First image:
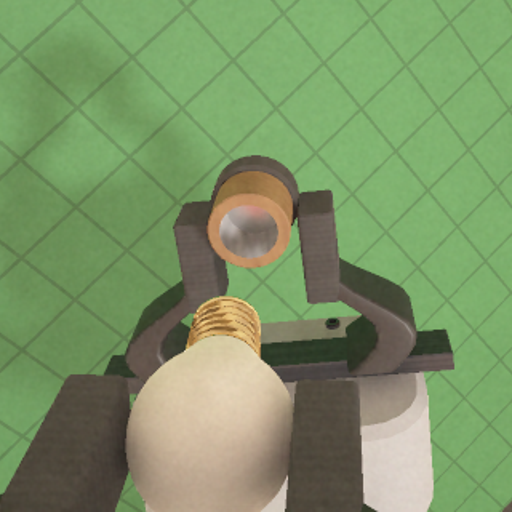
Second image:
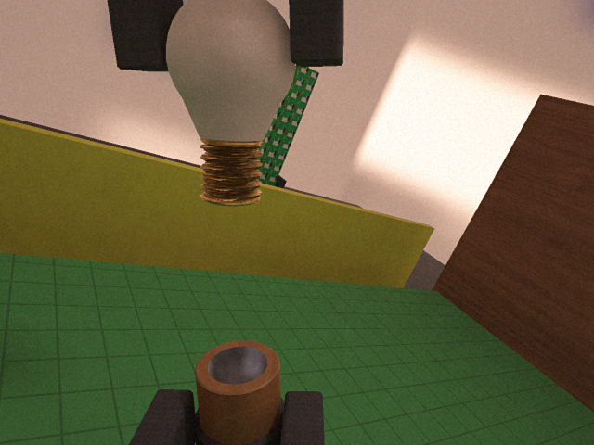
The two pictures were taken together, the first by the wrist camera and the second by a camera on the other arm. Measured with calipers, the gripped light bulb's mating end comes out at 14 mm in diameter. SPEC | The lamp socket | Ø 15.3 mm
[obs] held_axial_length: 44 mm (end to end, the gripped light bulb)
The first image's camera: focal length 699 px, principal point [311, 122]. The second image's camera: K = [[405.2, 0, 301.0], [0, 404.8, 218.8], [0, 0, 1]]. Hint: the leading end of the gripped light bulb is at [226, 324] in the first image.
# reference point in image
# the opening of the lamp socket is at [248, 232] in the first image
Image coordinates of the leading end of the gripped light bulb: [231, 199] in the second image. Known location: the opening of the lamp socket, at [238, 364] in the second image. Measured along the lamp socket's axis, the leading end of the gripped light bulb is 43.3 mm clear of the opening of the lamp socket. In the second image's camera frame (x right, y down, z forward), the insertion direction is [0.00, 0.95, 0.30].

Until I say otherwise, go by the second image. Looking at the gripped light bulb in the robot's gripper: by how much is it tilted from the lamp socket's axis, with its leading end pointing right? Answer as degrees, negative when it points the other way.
-4
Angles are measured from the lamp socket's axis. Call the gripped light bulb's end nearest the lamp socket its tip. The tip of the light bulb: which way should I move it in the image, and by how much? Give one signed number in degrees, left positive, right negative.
-4°
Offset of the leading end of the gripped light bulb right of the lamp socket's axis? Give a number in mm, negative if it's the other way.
+1
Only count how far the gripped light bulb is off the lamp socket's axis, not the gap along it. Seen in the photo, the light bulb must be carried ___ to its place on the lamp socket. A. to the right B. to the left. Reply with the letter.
B
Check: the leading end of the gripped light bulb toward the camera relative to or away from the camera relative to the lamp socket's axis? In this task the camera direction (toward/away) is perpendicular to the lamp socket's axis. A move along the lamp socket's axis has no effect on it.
Away
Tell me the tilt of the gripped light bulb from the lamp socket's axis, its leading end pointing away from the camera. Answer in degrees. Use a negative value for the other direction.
0
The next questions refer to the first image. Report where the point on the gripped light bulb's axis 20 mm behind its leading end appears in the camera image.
[218, 390]
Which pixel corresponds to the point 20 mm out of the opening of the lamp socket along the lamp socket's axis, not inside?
[240, 272]
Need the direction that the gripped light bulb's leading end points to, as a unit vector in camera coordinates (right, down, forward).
[-0.05, -0.30, 0.95]
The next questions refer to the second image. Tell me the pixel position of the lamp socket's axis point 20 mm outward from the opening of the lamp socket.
[233, 294]
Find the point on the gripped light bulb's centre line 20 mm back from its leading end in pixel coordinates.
[232, 109]
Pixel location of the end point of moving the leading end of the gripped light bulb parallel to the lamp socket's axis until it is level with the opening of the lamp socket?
[240, 358]
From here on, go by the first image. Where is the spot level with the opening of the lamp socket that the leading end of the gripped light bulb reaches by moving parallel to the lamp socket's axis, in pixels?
[248, 224]
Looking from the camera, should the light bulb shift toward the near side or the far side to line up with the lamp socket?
Far side
